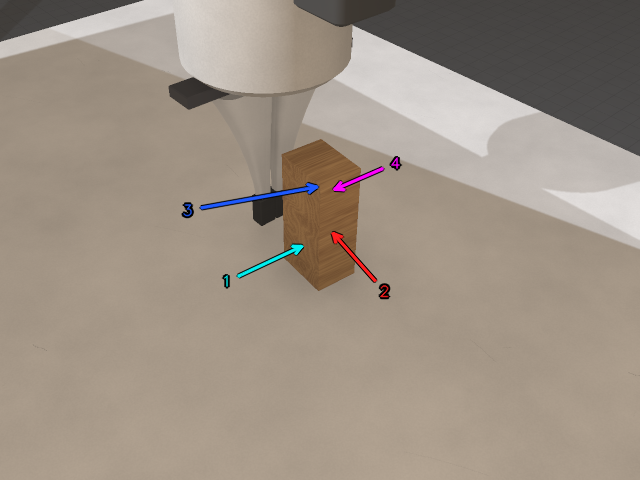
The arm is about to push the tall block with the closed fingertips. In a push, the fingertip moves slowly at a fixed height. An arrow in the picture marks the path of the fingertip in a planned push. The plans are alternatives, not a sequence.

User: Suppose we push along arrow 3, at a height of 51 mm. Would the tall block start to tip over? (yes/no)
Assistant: yes

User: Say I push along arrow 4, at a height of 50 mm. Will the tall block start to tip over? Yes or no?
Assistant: Yes
